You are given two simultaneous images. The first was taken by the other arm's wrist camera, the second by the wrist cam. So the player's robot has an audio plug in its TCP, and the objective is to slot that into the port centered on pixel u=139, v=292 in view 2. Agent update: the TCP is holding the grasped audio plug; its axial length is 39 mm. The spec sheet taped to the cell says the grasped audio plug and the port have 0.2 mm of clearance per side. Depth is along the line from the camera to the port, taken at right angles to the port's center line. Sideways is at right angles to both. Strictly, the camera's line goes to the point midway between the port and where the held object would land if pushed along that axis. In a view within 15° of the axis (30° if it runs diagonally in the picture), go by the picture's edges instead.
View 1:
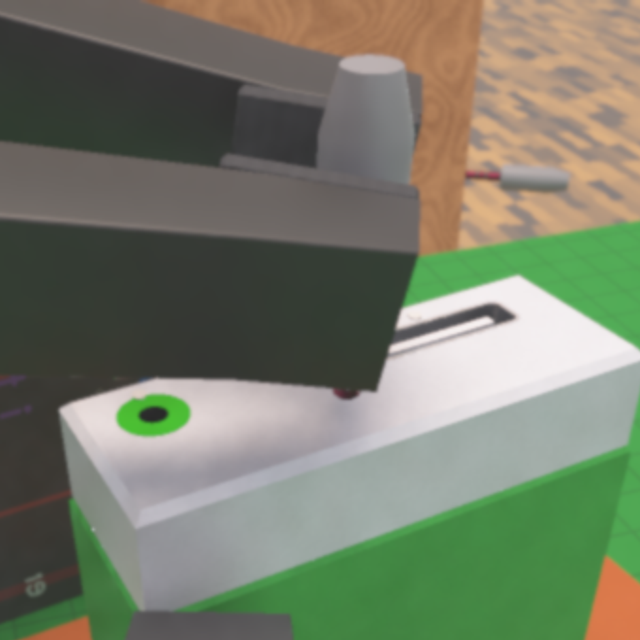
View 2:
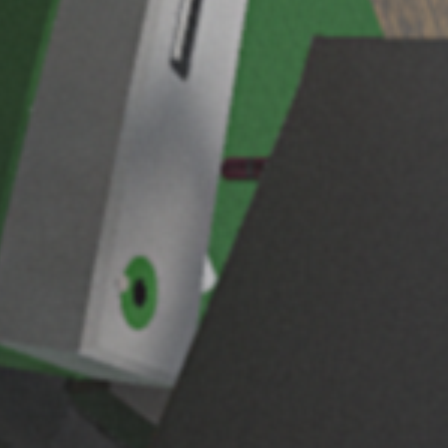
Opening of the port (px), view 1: (153, 414)
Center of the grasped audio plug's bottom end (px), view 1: (346, 394)
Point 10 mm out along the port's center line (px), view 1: (147, 346)
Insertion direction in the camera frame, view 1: [0.04, 0.81, 0.59]
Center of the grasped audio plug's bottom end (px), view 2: (222, 169)
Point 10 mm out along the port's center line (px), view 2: (213, 298)
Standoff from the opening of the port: 3.0 mm
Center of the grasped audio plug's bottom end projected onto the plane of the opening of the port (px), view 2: (203, 169)
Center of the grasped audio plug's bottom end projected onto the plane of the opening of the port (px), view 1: (345, 415)

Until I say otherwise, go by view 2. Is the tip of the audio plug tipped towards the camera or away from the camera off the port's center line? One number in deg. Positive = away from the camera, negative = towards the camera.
-1.3

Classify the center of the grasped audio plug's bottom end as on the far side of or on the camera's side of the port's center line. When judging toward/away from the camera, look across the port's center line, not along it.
Far side

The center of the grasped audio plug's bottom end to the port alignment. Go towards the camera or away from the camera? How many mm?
17.1 mm towards

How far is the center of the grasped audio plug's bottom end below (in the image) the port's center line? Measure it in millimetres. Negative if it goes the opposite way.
-17.0
